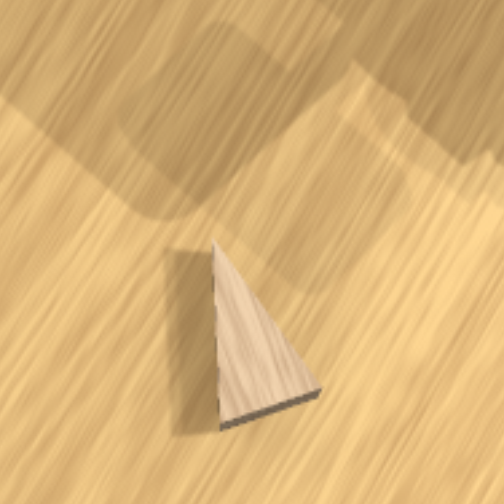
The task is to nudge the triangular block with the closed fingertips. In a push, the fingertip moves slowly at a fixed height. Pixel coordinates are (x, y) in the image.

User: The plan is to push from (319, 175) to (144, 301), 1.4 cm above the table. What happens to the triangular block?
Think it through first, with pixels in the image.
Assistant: In the image, it goes mostly left.
The center of mass is at (250, 354).
The push's line passes above the center of mass.
Pushing left, above the center of mass, turns it counterclockwise.
Answer: It slides, and turns counterclockwise by about 45° (seen from above).
